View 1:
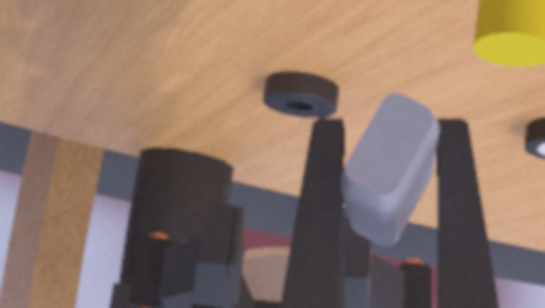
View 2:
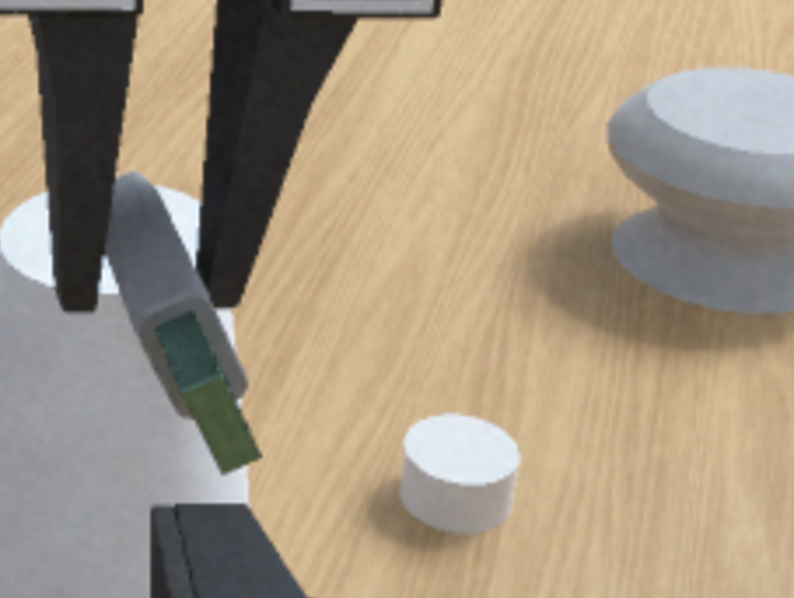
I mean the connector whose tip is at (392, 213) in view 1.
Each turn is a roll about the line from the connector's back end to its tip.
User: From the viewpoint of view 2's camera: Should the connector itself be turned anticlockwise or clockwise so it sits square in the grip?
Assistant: Clockwise
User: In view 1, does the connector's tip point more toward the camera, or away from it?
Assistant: Away
